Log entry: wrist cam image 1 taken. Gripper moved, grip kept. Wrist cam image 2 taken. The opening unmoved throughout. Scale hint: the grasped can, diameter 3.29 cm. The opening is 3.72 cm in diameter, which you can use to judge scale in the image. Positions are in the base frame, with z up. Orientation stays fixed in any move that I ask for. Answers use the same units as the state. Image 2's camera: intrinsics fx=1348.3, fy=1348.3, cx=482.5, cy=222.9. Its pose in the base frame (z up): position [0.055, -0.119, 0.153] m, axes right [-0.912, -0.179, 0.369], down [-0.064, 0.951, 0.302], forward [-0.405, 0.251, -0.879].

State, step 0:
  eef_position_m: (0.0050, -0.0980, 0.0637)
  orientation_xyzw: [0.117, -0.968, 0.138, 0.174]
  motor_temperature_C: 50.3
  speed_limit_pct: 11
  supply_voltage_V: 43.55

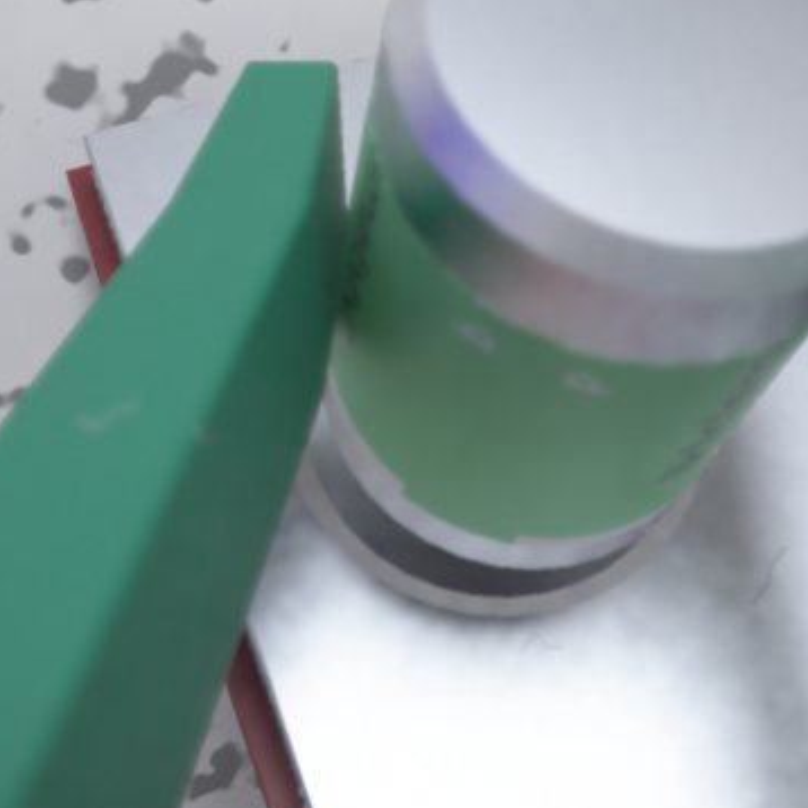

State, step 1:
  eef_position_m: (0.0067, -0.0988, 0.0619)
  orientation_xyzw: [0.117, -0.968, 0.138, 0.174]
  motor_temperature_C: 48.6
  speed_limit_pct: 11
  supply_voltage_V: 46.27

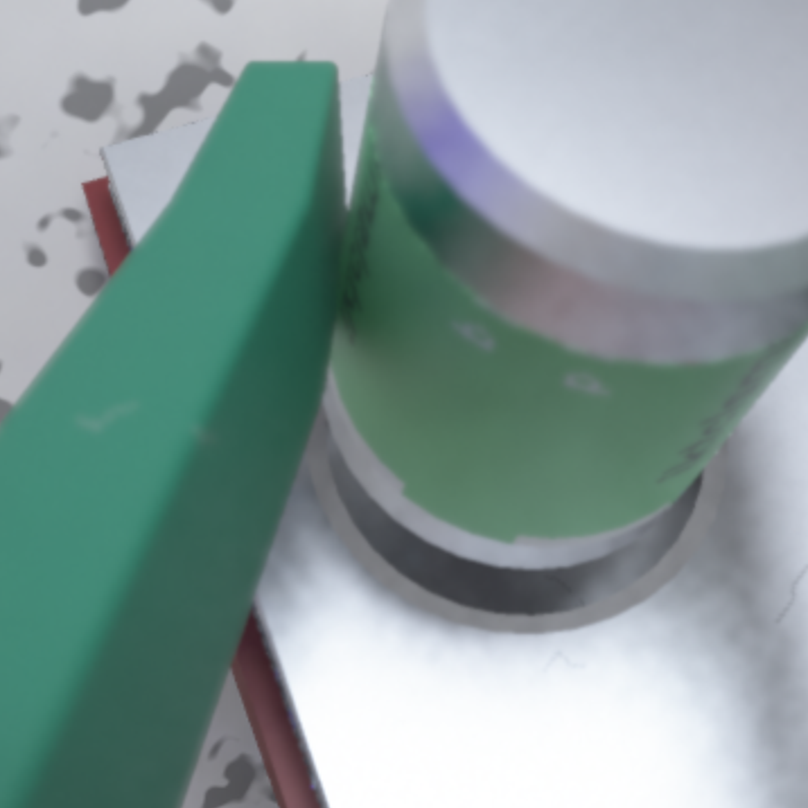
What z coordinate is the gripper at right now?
0.0619
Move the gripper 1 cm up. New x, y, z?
(0.0067, -0.0988, 0.0719)
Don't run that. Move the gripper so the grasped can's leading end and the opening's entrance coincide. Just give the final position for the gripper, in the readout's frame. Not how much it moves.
(-0.0009, -0.0901, 0.0499)
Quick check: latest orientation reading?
[0.117, -0.968, 0.138, 0.174]
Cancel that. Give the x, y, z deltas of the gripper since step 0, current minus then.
(0.0017, -0.0008, -0.0018)
